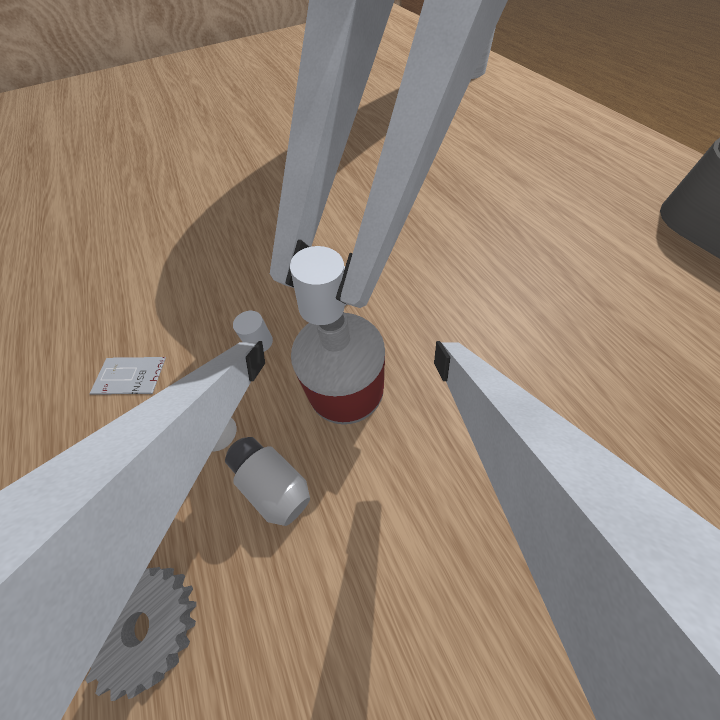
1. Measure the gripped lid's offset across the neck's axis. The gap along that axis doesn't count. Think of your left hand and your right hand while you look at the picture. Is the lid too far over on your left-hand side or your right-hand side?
It's too far over on the left-hand side.
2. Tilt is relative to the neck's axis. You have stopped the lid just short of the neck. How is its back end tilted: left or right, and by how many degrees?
Right, 5°
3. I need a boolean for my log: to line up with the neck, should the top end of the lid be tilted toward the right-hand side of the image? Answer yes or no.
no
